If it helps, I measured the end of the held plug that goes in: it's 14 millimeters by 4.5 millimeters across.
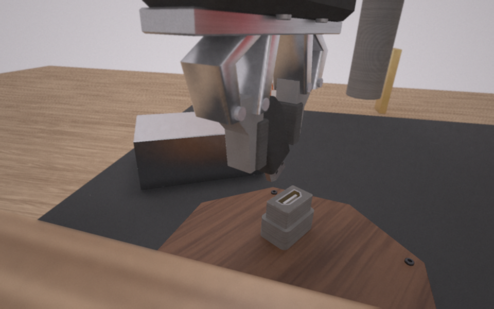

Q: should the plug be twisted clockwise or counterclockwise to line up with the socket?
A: clockwise
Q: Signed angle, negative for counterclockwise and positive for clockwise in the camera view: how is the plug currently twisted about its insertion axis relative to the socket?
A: -9°
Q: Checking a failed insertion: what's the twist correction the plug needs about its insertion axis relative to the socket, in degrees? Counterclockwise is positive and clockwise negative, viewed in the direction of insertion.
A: -9°
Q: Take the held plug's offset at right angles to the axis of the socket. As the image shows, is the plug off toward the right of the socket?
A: No
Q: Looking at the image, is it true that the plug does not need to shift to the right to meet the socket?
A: No
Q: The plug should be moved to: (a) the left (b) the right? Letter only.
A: b
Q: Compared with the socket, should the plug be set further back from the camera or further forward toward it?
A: Further forward
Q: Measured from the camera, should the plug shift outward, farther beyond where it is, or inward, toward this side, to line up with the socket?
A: Inward
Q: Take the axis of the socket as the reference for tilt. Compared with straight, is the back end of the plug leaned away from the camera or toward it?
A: Toward the camera
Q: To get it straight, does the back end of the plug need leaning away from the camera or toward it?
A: Away from the camera
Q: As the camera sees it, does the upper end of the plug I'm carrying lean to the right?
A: No
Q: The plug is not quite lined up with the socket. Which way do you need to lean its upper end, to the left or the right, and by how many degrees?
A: To the right, 11°
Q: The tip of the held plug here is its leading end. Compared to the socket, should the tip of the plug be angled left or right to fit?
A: Left.
